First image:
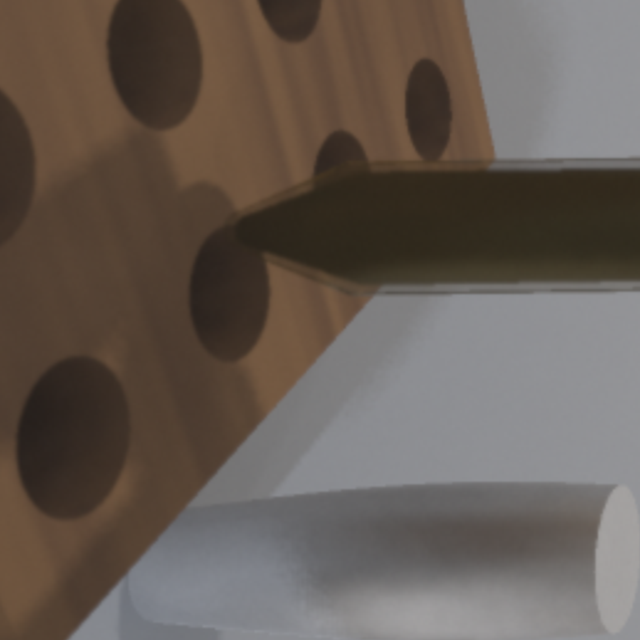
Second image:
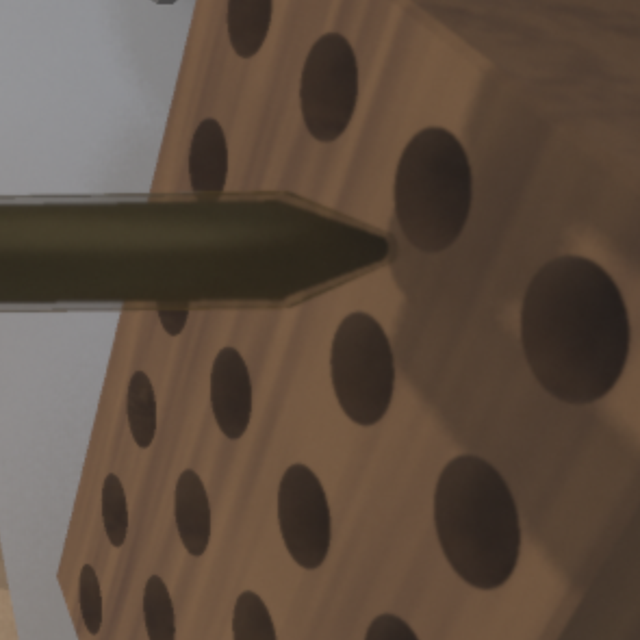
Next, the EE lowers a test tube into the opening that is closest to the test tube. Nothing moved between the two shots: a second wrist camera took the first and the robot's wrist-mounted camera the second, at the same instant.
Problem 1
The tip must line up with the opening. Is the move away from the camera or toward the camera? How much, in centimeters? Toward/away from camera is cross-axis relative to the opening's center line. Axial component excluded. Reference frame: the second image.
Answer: 0.3 cm toward

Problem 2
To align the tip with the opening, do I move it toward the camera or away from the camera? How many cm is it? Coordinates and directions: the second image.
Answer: 0.3 cm toward

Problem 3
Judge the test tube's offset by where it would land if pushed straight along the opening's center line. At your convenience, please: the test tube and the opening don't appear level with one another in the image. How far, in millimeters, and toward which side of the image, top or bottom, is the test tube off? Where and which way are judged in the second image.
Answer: Toward the bottom, 5 mm

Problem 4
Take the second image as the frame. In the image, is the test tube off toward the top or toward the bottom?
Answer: Bottom

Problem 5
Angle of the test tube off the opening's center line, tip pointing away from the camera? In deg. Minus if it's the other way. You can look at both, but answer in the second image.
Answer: 0

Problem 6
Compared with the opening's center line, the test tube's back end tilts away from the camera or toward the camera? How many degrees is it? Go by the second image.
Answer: 0°
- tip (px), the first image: x=233, y=230
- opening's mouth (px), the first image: x=231, y=293
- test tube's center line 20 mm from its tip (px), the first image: x=481, y=226
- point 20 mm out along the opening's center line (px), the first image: x=473, y=289
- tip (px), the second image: x=389, y=248
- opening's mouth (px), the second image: x=431, y=189
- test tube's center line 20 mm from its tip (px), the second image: x=173, y=251
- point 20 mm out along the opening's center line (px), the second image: x=209, y=193
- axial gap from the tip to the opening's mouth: 0.2 cm
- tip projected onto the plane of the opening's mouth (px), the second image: x=411, y=247
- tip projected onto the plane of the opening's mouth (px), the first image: x=208, y=230

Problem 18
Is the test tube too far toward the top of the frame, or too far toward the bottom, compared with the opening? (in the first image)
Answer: Too far toward the top

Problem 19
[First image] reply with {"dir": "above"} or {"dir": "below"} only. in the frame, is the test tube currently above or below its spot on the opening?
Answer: {"dir": "above"}
